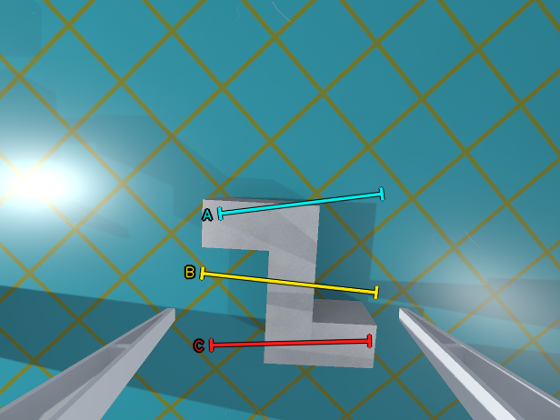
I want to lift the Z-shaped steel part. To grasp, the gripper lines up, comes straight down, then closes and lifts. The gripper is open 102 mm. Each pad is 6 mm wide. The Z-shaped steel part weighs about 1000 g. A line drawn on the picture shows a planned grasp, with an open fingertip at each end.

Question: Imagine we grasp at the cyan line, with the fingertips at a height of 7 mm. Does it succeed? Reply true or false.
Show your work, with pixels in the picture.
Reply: Open fingertips: [220, 213] and [381, 193]
Way in: a finger hits the Z-shaped steel part at [209, 223].
Answer: false
